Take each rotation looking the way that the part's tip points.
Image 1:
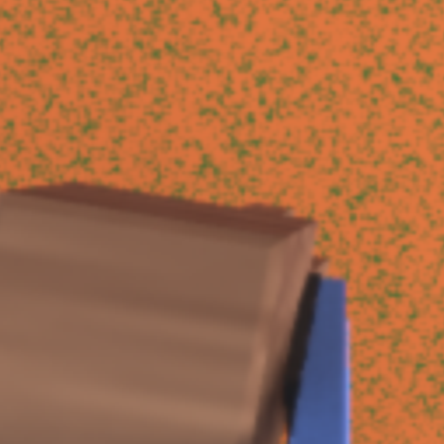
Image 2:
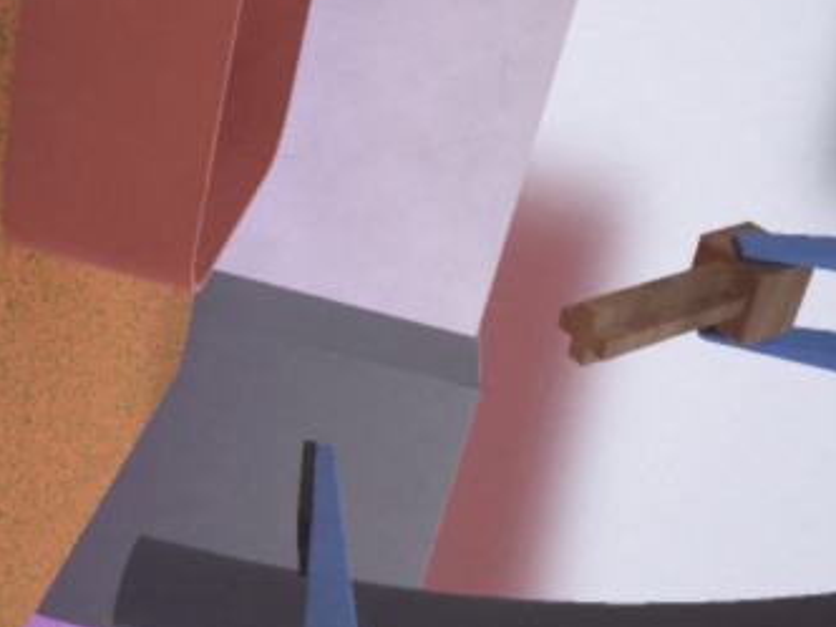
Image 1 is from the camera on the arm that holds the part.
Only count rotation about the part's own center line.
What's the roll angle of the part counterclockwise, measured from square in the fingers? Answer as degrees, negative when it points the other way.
-9
